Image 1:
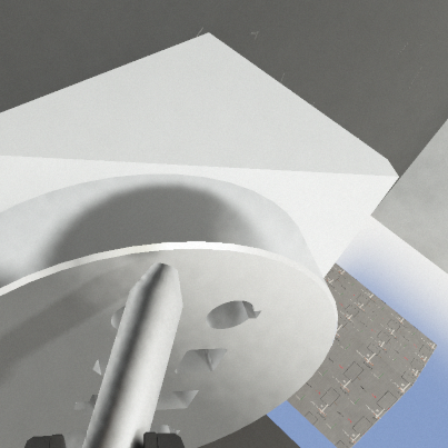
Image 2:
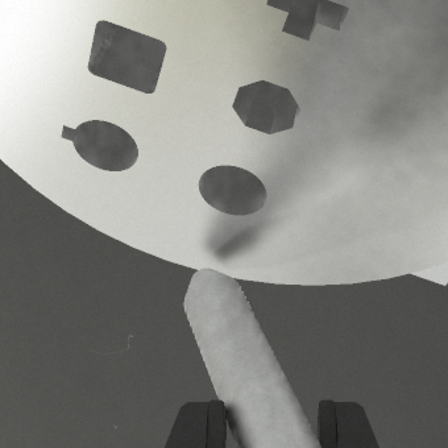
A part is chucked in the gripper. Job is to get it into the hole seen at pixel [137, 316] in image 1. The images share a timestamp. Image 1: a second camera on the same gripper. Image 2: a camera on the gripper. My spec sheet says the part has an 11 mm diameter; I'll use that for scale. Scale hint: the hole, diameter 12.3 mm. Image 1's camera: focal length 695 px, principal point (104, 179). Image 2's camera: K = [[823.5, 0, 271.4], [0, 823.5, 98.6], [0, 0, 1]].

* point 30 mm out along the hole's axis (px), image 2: (189, 332)

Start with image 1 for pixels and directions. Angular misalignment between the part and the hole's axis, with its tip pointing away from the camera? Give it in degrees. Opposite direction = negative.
-14

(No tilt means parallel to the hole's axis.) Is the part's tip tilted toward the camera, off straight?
Yes.
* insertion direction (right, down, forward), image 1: [-0.18, -0.71, 0.68]
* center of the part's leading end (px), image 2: (204, 280)
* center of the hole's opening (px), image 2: (232, 190)

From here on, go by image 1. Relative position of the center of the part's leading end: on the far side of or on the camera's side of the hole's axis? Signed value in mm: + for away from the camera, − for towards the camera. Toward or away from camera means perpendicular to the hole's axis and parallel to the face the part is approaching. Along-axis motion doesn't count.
-20.7

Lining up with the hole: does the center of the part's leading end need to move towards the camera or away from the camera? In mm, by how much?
20.7 mm away
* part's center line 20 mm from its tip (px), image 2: (233, 344)
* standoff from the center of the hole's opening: 3.4 mm
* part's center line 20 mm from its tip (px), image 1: (137, 363)
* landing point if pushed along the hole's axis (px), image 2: (208, 266)
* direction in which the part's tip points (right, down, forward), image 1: [0.30, -0.86, 0.41]

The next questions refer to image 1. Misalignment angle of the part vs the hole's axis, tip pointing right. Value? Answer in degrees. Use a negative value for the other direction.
30

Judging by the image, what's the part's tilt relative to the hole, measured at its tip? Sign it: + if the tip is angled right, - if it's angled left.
30°

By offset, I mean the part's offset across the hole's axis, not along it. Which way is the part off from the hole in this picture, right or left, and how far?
Right, 8.5 mm

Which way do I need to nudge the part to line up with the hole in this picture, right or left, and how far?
Left, 8.5 mm
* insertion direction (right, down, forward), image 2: [0.18, -0.62, 0.77]
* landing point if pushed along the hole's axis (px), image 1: (161, 255)
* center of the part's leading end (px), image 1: (165, 268)

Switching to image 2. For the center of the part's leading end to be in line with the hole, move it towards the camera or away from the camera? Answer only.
towards

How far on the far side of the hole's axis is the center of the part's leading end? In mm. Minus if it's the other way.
22.4

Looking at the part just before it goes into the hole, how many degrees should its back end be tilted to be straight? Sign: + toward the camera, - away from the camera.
-24°

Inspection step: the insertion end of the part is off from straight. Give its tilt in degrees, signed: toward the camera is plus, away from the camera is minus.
-24°
